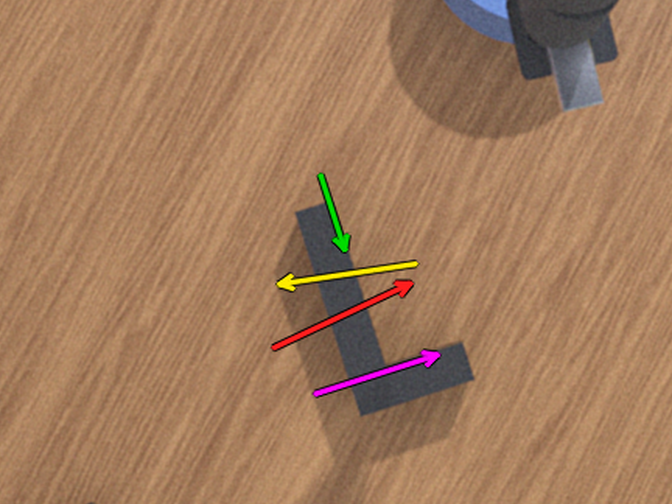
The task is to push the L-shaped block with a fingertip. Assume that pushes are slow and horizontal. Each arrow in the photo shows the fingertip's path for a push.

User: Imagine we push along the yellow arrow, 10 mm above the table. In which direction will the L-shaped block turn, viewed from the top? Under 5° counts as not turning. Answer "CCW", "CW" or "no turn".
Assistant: CCW
